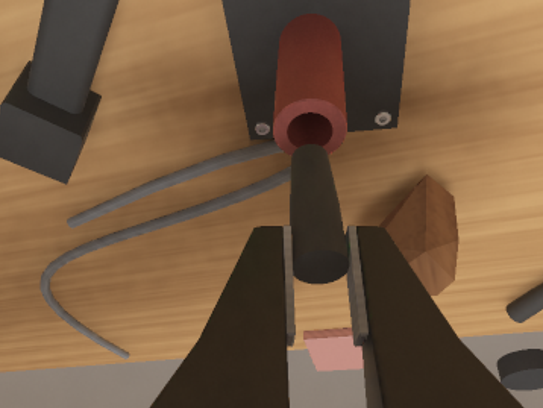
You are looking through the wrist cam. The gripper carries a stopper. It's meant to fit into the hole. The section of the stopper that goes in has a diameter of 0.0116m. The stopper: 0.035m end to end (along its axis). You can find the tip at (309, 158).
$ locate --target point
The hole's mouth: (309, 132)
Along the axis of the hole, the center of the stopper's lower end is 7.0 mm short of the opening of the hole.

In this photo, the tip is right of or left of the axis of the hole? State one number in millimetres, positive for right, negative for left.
0.0

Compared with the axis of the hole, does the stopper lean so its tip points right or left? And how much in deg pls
Left, 4°

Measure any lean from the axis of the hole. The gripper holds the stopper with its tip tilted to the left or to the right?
The tip is tilted to the left.

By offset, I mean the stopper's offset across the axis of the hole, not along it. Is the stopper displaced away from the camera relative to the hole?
Yes
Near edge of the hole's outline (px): (309, 112)
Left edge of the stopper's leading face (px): (291, 160)
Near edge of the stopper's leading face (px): (309, 144)
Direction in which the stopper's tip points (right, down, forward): [0.00, -0.81, 0.59]
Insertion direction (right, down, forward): [0.06, -0.81, 0.58]
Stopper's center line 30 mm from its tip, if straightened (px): (309, 251)
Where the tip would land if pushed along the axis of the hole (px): (309, 141)
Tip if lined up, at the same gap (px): (309, 149)
